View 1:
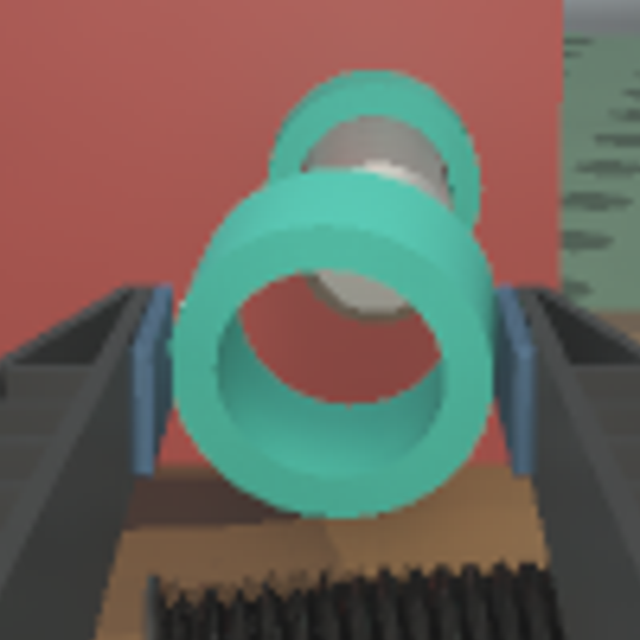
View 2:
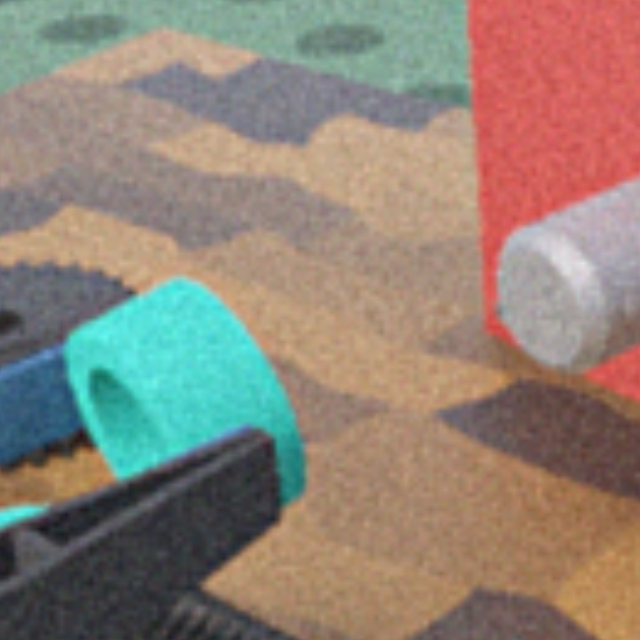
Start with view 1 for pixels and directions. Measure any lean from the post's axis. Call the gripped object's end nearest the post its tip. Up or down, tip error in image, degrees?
Up 11°
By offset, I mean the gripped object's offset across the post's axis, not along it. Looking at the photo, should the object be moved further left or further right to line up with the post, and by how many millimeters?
Further right, 3.6 mm
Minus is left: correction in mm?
3.6 mm
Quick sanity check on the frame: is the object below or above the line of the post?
Above
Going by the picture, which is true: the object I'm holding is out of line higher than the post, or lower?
higher
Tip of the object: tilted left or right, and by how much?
Right by 6°
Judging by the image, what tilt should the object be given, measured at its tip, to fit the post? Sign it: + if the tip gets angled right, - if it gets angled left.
-6°
